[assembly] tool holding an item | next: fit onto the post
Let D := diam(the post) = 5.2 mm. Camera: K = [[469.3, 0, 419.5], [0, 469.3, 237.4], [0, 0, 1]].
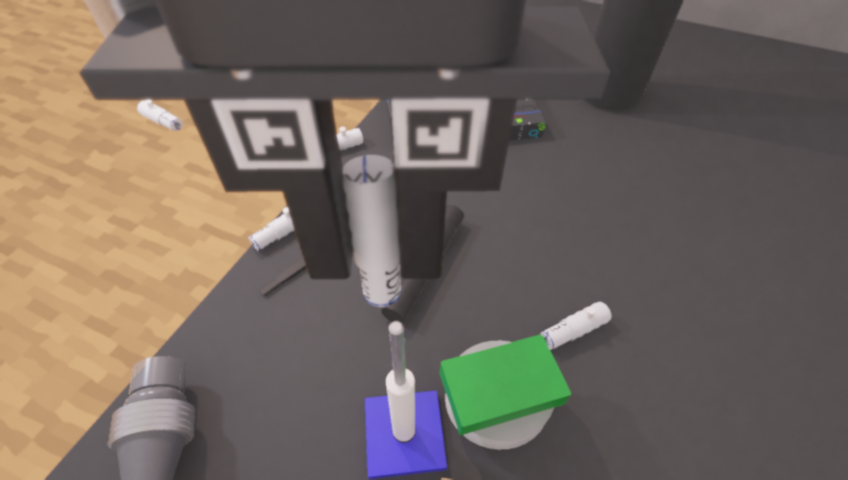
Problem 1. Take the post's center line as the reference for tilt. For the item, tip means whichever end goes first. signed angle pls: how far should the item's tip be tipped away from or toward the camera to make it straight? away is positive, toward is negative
+10°

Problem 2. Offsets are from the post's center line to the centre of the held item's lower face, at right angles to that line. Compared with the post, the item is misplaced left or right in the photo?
Left

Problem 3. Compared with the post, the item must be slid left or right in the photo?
Right
